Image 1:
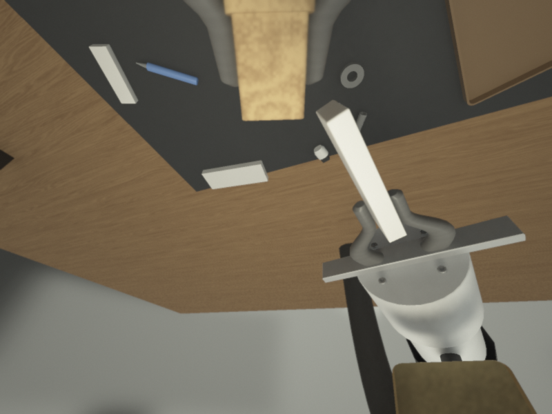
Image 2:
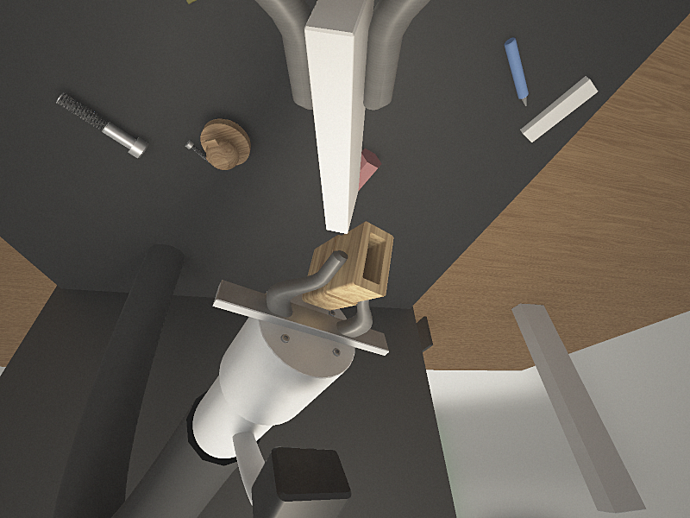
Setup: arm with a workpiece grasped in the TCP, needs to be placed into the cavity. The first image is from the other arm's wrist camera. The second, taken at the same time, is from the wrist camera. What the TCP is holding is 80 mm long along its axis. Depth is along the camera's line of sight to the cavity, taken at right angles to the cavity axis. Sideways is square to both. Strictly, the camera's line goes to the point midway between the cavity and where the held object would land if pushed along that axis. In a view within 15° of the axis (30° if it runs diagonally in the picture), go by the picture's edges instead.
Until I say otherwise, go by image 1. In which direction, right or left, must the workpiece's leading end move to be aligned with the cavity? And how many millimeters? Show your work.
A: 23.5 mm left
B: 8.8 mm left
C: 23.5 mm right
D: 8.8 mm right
Tip at (330, 110), cavity at (272, 108)
Gap along the axis ≈ 4.1 mm
Pushed straight in, it lands at (331, 99)
Its miss has a component of 57.9 px right
Scale that way ≈ 2.46 px/mm
Offset = 57.9 / 2.46 = 23.5 mm
Answer: A
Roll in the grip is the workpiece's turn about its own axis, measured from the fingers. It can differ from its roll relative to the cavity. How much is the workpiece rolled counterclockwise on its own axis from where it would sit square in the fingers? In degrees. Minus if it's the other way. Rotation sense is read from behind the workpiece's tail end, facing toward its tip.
-13
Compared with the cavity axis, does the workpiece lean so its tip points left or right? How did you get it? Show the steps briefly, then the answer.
Tip at (330, 110)
50 mm back along its center line: (370, 190)
If it were straight, that would be at (320, 203)
The difference has a component of 49.2 px right
At about 1.83 px/mm, that's 49.2 / 1.83 = 26.9 mm
Its tail end leans asin(26.9 / 50) = 33° that way, so its tip points left
Answer: Left
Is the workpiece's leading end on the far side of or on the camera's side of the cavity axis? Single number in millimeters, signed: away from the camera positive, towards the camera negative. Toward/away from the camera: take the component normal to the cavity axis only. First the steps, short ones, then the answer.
Image 1: tip at (330, 110), cavity at (272, 108)
Image 2: tip at (342, 209), cavity at (374, 258)
Let g be the gap along the axis, d the offset away from image 1's camera, and s the offset to the right in image 1
s ≈ 23.5 mm
In image 1 it looks 1.4 mm out along the axis: 0.98 g - 0.19 d + 0.02 s = 1.4
In image 2 it looks -26.8 mm across the axis (down is positive): -0.85 d - 0.53 s = -26.8
Solving: g = 4.2 mm, d = 16.9 mm
Answer: 16.9
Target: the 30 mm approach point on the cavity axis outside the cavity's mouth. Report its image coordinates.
(274, 178)
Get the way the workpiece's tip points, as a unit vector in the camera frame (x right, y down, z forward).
[-0.56, -0.68, -0.47]
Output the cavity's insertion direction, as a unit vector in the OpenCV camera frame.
[-0.02, -0.82, -0.57]
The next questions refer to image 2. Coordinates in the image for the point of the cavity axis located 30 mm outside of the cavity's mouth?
(420, 239)
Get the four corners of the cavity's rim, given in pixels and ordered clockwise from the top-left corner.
(370, 232), (386, 240), (379, 285), (362, 277)
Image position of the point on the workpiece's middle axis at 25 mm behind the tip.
(342, 174)
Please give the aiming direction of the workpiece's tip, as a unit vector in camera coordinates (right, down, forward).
[-0.01, 0.39, 0.92]
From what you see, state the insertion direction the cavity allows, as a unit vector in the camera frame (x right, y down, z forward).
[-0.54, 0.25, 0.80]
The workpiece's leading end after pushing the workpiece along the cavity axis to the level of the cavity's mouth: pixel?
(338, 212)
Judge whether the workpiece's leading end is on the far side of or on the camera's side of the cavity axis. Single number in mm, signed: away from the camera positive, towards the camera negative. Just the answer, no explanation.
-7.0
